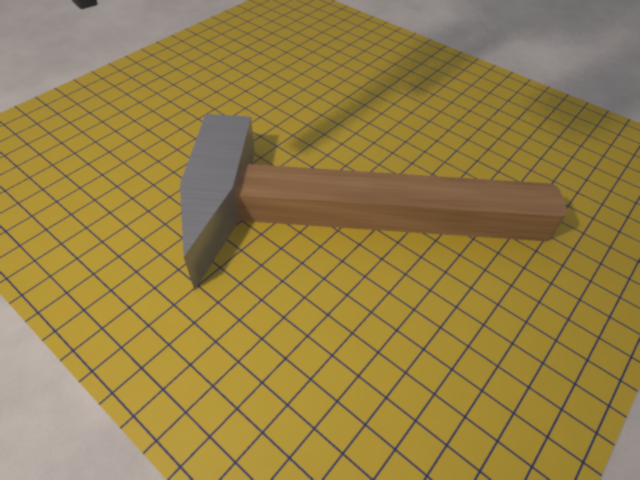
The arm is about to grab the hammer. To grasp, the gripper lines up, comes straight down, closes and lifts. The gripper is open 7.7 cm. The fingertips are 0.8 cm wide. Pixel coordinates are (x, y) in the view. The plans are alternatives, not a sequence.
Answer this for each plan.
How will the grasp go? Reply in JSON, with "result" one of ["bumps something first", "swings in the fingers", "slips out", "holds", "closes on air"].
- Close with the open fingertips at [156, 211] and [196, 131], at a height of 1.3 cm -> {"result": "closes on air"}
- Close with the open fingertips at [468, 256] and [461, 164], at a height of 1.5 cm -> {"result": "swings in the fingers"}
